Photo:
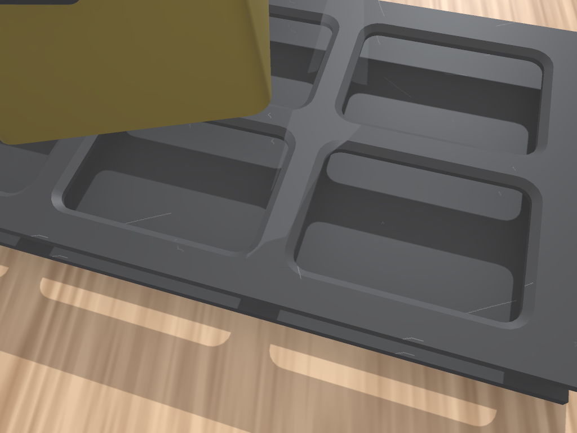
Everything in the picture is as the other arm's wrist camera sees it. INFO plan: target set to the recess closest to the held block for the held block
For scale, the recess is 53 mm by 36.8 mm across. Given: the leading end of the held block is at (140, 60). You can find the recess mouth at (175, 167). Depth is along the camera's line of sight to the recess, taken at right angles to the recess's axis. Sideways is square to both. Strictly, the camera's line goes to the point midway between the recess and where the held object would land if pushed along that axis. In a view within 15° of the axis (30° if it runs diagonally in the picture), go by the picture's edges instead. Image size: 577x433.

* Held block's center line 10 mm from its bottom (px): (119, 18)
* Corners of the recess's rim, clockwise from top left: (117, 97), (292, 134), (247, 253), (52, 202)
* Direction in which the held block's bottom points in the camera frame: [0.13, 0.50, 0.85]
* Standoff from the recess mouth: 37.4 mm
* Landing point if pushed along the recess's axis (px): (182, 169)
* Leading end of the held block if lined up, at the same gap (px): (131, 58)

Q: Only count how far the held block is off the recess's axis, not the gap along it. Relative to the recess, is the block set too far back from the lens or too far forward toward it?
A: Too far forward toward the lens, 1.3 mm.

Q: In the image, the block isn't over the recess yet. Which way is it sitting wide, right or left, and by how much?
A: Right, 1.4 mm

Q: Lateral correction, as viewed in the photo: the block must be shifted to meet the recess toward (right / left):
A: Left

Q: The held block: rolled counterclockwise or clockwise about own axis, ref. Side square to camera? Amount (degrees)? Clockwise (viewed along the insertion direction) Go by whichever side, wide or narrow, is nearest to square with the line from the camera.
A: 24° clockwise

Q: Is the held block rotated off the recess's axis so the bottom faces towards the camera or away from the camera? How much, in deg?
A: 3° towards

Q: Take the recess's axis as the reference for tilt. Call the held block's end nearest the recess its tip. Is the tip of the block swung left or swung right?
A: It's swung right.

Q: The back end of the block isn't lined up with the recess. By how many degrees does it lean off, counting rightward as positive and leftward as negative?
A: -4°

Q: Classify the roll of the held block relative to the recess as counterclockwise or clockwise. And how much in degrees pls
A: 19° counterclockwise

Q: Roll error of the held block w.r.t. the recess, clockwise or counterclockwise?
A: Counterclockwise
